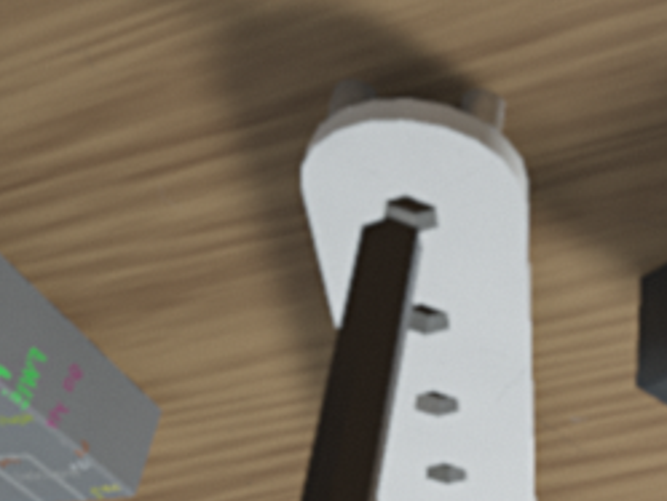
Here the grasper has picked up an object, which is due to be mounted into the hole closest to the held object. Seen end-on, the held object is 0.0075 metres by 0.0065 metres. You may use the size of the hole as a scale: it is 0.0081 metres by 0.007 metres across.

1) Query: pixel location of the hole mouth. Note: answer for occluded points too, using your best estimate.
(408, 215)
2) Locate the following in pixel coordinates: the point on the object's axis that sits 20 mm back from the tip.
(362, 385)
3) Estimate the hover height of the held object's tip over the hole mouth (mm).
8.6
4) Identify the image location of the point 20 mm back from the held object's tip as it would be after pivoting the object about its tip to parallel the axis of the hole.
(362, 385)
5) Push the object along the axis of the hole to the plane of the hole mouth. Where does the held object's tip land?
(404, 176)
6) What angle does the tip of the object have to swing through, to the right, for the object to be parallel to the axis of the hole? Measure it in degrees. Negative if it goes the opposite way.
0
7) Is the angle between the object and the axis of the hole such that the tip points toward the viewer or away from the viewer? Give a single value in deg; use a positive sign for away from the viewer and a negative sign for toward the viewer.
0
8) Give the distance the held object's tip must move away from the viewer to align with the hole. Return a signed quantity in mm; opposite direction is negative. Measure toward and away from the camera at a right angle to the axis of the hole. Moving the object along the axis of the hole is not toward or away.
7.1
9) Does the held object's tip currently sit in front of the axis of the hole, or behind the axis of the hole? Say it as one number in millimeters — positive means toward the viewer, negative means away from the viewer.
7.1
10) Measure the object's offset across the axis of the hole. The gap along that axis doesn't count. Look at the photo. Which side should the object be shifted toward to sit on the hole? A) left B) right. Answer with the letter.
B
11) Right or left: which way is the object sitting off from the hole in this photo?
left
